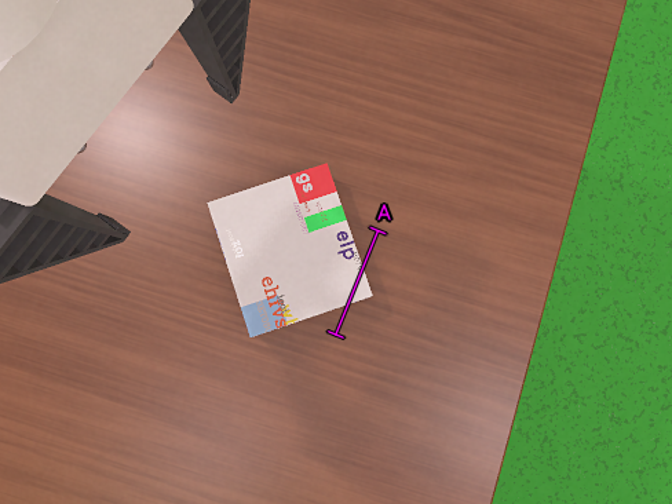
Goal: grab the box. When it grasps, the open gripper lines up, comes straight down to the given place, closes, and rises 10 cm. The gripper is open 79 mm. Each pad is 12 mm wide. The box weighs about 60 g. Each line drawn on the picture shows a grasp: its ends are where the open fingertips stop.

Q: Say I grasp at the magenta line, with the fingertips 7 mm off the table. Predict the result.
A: It slips out as the fingers close.
